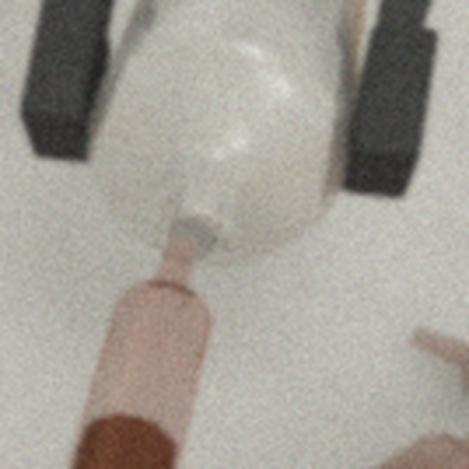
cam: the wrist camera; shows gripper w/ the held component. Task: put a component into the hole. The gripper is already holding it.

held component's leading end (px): [181, 246]
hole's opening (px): [191, 239]
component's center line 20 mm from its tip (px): [152, 356]
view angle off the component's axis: 41.6°
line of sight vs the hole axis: 36.1°
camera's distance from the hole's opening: 15.8 cm
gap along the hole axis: 1.5 mm
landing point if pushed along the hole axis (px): [183, 239]
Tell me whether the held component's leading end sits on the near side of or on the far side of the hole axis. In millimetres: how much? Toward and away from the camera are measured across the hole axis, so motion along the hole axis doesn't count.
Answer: far side, 0.4 mm
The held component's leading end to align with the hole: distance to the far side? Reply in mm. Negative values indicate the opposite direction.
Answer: -0.4
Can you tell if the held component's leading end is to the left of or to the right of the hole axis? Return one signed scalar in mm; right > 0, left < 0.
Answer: -1.1
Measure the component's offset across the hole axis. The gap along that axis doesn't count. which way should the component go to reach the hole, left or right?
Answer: right
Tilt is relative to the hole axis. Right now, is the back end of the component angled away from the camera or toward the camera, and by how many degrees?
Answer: Away from the camera, 5.1 degrees
